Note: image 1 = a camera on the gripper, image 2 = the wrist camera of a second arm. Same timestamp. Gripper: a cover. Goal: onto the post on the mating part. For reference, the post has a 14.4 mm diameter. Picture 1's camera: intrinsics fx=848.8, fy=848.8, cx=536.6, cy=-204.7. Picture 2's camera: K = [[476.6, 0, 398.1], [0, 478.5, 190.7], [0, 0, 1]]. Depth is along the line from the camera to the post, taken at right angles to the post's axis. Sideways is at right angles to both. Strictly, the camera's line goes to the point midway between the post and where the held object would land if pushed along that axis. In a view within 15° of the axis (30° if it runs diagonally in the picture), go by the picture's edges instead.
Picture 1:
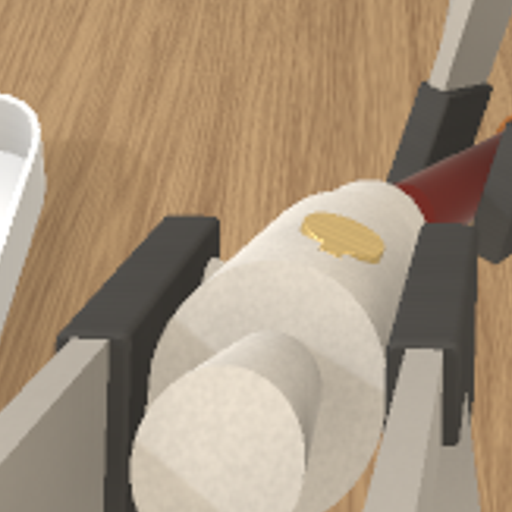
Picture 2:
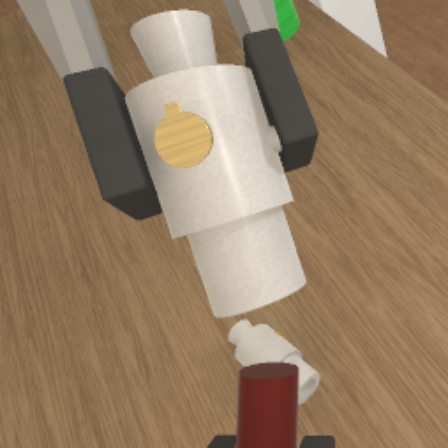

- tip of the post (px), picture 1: [404, 221]
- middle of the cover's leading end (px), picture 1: [366, 246]
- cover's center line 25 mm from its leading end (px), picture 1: [330, 299]
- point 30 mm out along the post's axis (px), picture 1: [315, 272]
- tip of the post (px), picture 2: [269, 370]
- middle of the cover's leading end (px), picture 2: [261, 298]
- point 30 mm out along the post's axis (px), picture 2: [273, 247]
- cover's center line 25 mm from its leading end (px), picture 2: [229, 201]
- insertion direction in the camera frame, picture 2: [-0.01, 1.00, -0.08]
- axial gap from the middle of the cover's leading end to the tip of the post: 18 mm
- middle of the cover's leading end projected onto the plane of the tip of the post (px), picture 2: [259, 371]
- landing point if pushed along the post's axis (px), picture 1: [414, 218]

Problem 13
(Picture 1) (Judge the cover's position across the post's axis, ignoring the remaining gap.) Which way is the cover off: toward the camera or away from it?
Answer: Toward the camera, 2 mm.

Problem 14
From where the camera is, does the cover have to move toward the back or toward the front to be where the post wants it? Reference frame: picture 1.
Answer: back

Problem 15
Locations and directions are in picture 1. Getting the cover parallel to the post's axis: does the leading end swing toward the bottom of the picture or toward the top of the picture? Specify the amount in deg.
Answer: 9° down

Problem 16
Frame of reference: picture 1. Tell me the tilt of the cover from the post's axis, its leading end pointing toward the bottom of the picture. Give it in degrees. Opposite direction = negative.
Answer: -9

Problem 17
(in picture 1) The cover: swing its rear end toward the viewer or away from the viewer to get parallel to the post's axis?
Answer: away

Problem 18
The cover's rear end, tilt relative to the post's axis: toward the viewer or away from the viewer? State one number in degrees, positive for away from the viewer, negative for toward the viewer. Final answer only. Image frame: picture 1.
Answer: -17

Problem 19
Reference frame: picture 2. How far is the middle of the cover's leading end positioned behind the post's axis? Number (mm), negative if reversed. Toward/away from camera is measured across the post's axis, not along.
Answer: -1

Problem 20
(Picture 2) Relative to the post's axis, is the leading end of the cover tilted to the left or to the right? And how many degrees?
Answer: 19° right

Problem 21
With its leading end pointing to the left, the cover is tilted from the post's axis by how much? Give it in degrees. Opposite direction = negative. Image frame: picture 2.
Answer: -19

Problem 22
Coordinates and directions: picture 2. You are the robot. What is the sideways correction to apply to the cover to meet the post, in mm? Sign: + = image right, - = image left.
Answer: +2 mm

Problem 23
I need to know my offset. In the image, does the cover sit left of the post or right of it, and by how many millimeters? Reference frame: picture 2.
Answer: Left of it, 2 mm
